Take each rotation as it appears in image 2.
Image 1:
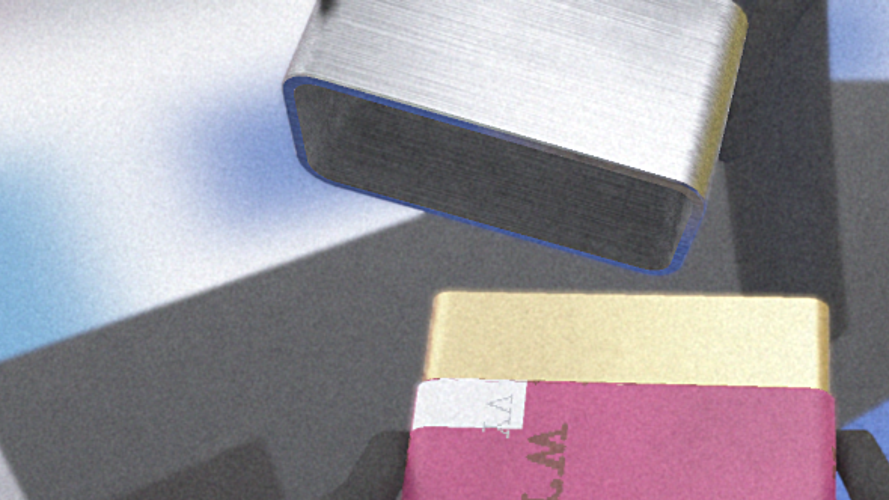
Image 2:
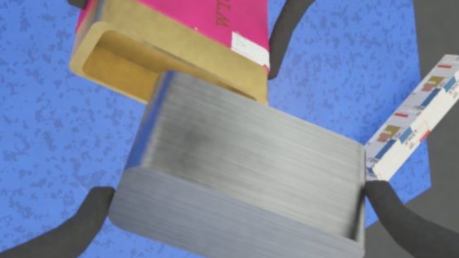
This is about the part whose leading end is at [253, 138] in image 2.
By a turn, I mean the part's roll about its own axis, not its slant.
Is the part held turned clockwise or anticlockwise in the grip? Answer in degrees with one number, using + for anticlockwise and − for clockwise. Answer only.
-22

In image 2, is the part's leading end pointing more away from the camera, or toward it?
away
